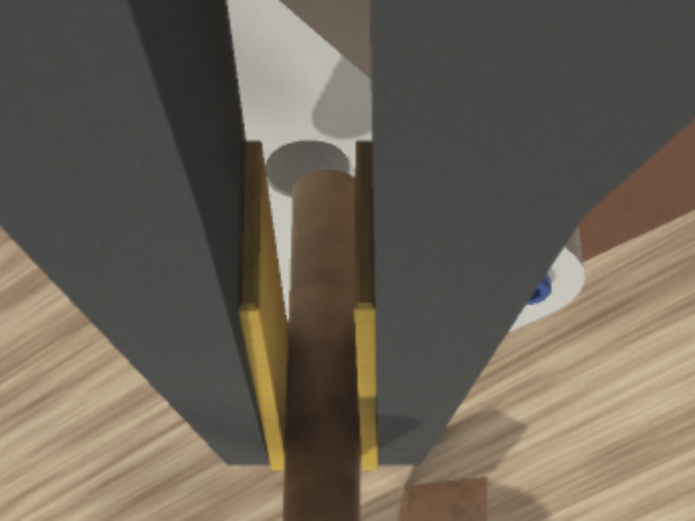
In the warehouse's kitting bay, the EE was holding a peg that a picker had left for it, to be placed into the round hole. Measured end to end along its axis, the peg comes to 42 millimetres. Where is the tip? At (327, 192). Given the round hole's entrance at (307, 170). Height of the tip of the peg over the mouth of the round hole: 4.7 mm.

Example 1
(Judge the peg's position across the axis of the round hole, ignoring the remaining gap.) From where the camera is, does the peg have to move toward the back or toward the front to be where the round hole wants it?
back
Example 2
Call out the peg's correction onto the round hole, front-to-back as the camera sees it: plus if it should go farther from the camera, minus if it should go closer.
+2.8 mm
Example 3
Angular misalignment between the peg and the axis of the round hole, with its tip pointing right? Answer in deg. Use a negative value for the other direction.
3.0
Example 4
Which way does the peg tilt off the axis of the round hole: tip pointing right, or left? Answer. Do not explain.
right
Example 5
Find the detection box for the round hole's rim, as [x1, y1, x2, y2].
[264, 142, 350, 197]
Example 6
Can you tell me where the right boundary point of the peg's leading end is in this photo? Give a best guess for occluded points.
(362, 191)
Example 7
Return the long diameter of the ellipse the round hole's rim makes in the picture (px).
85 px
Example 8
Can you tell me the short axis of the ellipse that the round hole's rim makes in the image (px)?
55 px
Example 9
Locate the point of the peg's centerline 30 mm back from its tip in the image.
(321, 504)
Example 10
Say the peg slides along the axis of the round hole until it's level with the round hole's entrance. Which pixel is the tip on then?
(325, 148)
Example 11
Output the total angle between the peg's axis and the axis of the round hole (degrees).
3.0°
